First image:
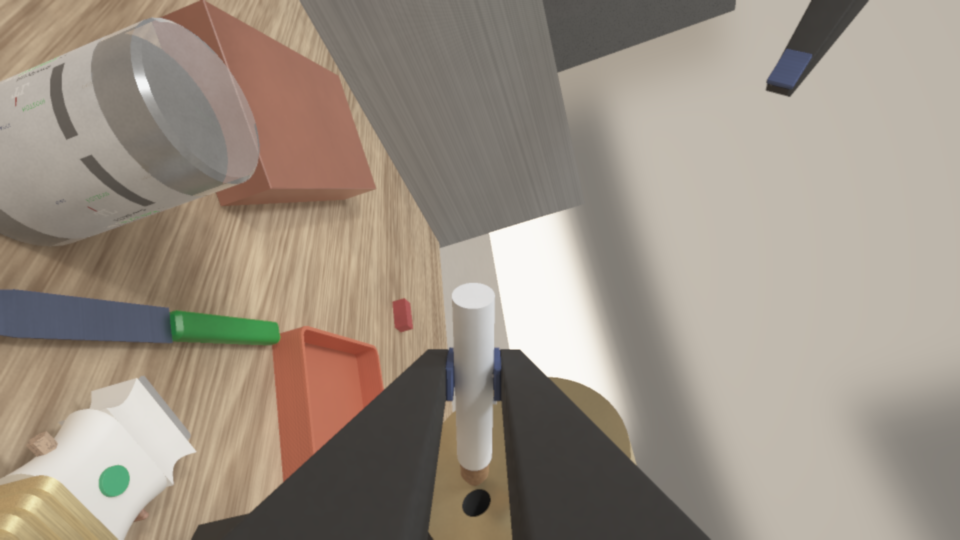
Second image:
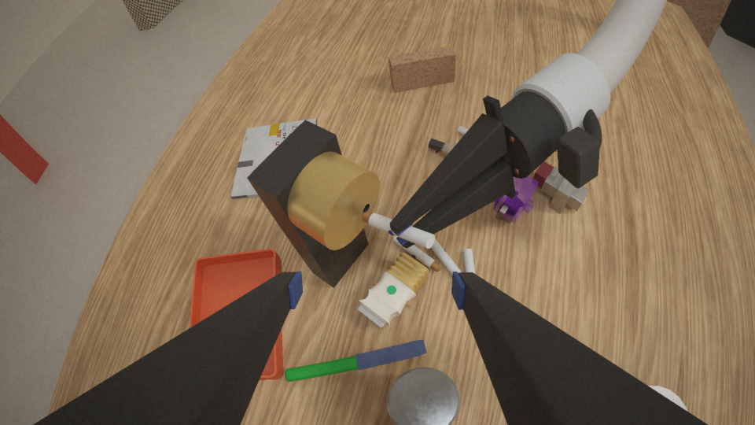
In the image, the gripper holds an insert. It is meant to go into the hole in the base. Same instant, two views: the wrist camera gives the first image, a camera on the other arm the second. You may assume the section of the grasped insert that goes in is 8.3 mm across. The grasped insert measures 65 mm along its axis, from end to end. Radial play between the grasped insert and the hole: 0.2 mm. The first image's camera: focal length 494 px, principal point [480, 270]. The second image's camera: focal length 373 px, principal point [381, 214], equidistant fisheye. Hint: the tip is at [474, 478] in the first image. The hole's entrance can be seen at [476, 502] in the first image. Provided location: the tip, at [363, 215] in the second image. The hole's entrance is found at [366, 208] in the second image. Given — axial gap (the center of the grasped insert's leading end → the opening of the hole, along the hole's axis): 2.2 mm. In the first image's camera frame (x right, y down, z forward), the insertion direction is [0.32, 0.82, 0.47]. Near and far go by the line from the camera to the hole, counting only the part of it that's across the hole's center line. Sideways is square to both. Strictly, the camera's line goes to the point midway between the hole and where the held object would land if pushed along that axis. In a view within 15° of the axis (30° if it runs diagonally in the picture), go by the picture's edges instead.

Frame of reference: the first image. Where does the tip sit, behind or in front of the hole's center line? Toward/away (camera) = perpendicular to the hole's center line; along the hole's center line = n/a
Behind

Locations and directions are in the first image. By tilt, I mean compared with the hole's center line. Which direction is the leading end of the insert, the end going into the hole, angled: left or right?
left

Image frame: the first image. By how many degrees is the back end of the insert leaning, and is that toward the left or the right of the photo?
17°, toward the right.

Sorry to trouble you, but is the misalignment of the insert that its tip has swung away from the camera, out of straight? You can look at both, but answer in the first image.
Yes

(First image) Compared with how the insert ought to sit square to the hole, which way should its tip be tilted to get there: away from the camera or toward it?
Toward it
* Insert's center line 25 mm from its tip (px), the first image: [474, 418]
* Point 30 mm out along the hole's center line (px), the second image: [397, 226]
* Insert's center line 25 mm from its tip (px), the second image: [387, 224]
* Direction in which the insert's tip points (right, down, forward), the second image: [-0.74, -0.27, 0.62]
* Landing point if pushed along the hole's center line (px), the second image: [361, 214]
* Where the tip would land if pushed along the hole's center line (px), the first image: [477, 482]

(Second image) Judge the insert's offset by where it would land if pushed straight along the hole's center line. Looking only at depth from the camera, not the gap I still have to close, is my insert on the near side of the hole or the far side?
It's on the near side.

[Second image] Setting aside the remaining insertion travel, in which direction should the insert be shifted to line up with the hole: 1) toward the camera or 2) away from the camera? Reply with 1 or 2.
2

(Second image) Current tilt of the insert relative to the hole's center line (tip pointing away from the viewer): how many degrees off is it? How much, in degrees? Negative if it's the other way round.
17

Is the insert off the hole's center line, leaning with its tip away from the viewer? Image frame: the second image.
Yes
